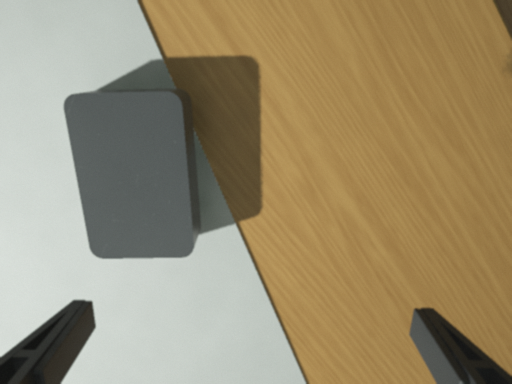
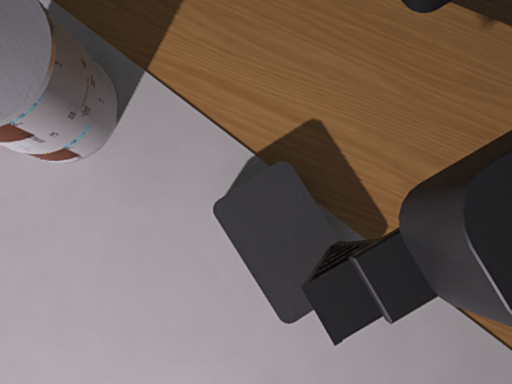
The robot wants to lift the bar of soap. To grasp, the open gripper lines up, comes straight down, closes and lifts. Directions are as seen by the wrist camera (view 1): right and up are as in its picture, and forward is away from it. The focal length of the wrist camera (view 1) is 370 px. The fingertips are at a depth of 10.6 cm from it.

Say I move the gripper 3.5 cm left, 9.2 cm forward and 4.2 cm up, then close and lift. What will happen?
A finger hits the bar of soap on the way in.

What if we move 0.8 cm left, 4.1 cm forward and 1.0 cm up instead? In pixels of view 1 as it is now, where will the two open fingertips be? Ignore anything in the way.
[120, 255] and [347, 260]

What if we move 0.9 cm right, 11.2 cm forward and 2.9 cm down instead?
[193, 300] and [346, 304]
